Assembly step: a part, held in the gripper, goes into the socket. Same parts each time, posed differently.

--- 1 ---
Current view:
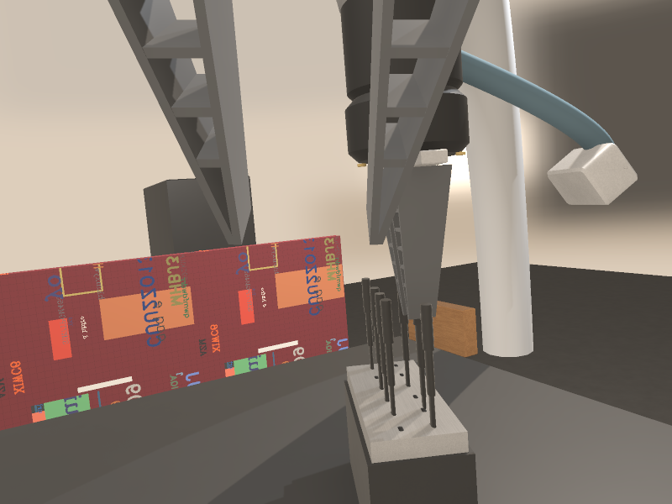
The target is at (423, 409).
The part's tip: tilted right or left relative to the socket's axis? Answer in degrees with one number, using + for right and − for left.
0.1

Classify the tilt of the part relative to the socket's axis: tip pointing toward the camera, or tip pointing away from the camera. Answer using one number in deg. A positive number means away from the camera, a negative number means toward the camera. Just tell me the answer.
0.2

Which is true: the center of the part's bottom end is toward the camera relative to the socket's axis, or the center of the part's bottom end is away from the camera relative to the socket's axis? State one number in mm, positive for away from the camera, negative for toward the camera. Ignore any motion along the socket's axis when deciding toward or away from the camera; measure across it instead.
1.6

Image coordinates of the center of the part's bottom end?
(424, 407)

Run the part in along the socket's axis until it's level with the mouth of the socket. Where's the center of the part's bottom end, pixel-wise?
(424, 408)

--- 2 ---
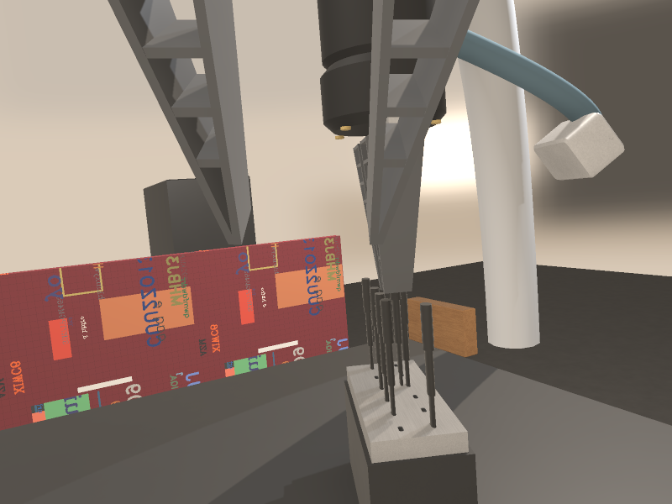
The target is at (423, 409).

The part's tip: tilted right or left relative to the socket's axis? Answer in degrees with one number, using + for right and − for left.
0.0

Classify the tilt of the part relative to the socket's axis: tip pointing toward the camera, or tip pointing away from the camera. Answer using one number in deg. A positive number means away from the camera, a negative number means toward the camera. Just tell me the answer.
0.0

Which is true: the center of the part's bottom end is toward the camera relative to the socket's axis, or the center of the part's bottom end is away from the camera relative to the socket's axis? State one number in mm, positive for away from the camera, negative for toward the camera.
-4.0

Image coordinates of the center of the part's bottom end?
(401, 384)

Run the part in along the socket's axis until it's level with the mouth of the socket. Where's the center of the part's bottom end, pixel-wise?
(403, 413)

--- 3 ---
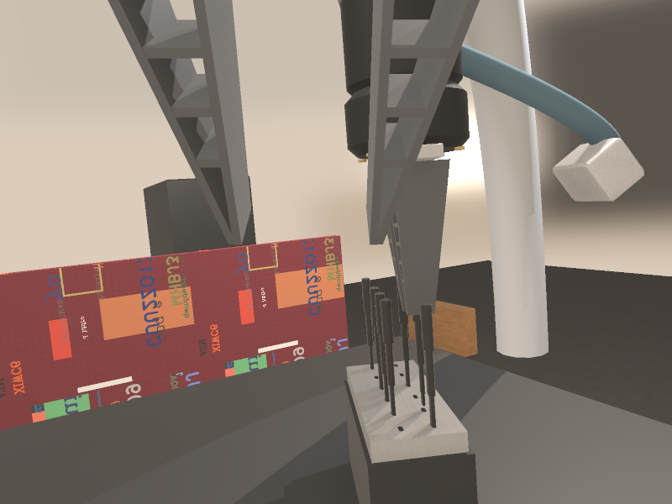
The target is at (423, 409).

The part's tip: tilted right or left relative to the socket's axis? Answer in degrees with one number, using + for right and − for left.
0.0

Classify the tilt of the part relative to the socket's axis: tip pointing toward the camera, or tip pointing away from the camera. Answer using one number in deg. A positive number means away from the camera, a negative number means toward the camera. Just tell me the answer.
0.0

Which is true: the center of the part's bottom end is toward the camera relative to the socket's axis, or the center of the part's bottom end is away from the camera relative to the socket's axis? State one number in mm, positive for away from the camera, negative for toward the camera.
0.0

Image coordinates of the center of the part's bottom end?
(423, 404)

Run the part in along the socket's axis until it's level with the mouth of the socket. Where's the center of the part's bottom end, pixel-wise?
(423, 409)

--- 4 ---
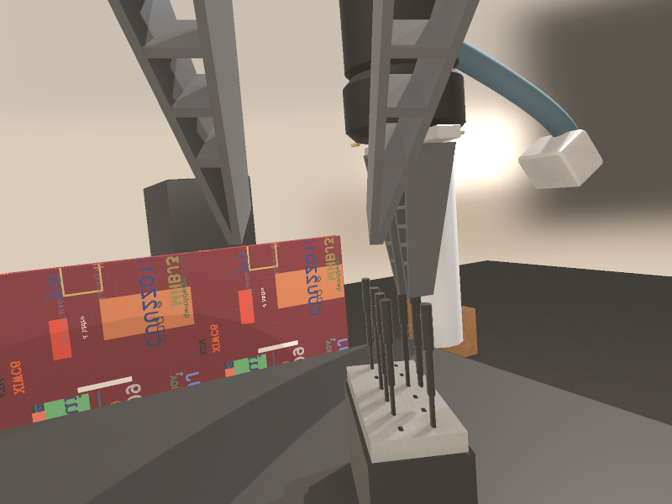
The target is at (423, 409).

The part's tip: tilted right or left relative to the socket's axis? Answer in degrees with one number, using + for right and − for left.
0.0

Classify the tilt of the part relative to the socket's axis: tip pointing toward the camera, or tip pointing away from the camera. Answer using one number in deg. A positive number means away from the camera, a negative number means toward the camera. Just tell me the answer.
0.0

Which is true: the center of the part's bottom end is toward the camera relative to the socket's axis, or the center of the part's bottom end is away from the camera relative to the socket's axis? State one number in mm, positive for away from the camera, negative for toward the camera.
4.4

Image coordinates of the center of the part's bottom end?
(420, 386)

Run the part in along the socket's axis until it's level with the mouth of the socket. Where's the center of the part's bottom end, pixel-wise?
(422, 406)

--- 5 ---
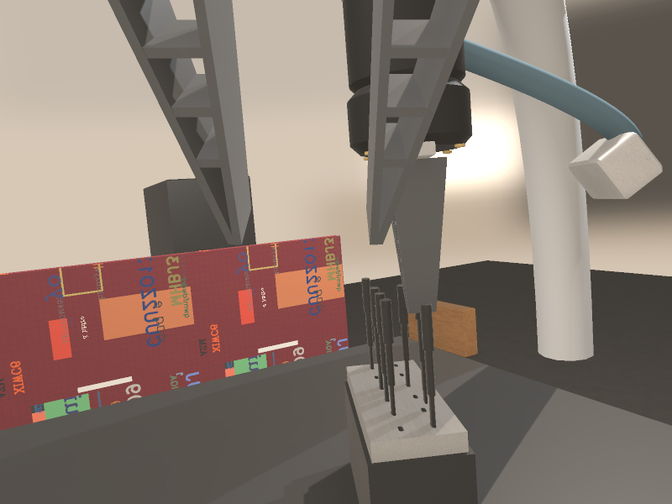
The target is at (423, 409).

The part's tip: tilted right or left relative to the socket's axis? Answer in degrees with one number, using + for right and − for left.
-0.2

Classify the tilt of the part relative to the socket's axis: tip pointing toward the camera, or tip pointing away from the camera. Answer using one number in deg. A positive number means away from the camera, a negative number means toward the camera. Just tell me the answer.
0.4

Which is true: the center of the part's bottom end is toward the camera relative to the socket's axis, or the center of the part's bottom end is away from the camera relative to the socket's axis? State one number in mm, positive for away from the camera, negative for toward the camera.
0.2

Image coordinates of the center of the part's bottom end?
(425, 402)

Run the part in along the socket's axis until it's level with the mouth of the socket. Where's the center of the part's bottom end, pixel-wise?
(426, 409)

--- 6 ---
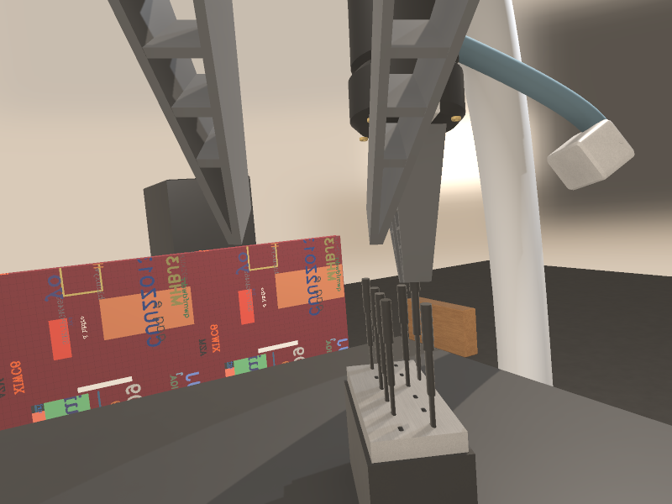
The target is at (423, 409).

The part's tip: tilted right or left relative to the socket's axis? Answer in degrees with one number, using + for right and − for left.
-0.8

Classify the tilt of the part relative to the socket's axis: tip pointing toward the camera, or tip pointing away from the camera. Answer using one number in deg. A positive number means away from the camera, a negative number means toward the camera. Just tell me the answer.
-9.5

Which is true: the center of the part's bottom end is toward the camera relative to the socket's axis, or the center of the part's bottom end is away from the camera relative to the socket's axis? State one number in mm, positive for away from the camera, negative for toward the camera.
-6.9

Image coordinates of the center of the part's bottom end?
(419, 379)

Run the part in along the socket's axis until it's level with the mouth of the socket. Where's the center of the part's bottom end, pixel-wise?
(421, 415)

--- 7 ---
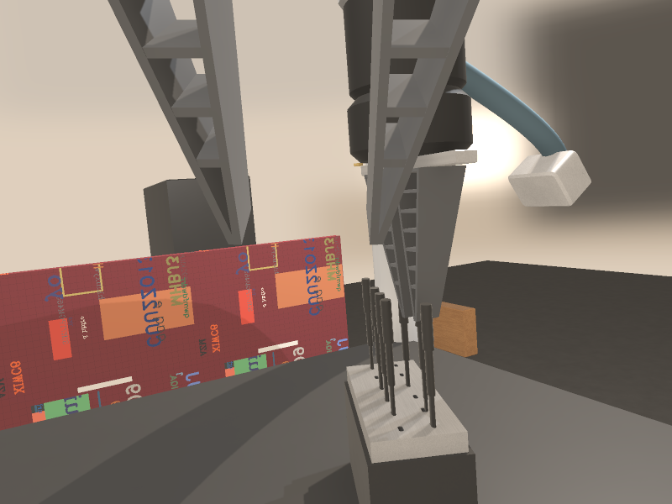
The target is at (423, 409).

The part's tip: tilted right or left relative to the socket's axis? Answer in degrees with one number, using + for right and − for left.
0.2

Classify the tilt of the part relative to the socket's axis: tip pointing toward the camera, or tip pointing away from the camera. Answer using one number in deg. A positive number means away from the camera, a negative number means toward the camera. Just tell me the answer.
-0.7

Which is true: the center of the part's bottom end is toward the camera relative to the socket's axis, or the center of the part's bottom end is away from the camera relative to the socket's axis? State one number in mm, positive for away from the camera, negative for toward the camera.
-1.3

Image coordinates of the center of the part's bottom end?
(426, 410)

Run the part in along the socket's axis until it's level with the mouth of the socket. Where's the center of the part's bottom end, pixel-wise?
(426, 410)

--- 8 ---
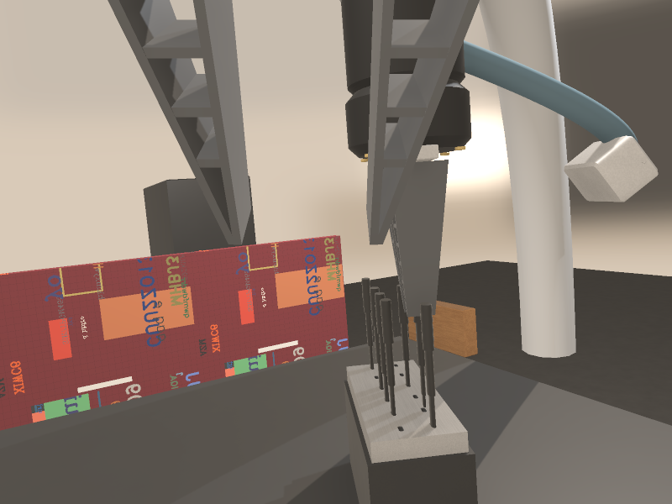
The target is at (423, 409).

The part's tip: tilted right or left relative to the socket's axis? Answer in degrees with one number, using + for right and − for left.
-0.1

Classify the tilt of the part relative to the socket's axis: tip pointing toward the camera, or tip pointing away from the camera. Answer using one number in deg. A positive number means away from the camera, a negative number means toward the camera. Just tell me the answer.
0.5

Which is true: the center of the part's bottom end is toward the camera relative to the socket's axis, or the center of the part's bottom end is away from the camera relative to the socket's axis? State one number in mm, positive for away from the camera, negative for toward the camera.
-1.5

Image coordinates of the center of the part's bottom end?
(424, 406)

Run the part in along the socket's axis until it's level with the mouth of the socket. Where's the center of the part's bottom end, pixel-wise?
(424, 411)
